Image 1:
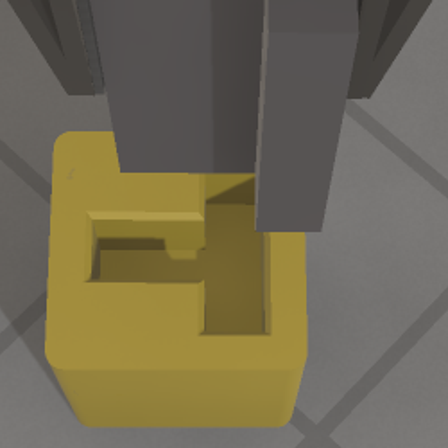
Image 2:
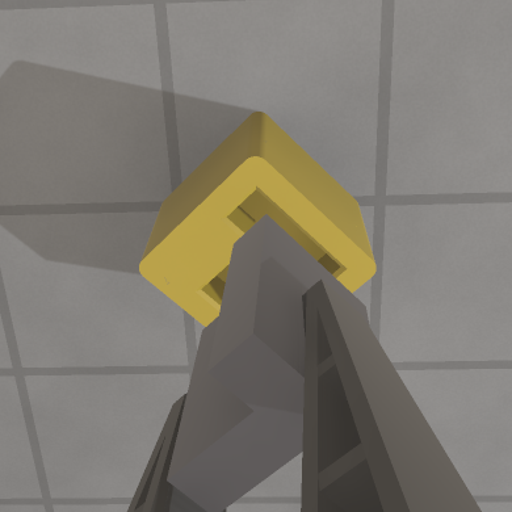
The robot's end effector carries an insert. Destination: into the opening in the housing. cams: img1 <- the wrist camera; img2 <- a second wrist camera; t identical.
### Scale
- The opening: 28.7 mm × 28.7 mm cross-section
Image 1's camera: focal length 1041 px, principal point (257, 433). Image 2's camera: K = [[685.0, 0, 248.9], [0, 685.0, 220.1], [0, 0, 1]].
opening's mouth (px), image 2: (256, 268)
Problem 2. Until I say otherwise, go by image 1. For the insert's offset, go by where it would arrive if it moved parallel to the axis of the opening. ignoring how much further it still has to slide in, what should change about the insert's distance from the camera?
make it closer
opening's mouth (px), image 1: (177, 247)
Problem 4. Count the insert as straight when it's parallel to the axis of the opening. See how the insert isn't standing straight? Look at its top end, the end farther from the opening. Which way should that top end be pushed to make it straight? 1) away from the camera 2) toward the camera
2
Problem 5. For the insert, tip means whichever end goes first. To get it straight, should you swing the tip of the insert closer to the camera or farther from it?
farther
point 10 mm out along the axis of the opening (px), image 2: (256, 290)
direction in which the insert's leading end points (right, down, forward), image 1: [-0.03, 0.29, 0.96]
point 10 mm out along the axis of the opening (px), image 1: (175, 220)
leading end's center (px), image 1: (220, 142)
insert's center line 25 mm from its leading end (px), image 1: (219, 24)
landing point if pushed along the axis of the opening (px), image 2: (267, 241)
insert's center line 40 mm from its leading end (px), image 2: (255, 442)
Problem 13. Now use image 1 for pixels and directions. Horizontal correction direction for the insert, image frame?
left
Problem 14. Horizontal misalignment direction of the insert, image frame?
right
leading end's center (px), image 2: (266, 304)
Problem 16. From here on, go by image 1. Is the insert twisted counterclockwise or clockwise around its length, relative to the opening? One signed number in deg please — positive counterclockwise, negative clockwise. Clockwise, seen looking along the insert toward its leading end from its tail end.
0.0
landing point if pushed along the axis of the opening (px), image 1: (220, 229)
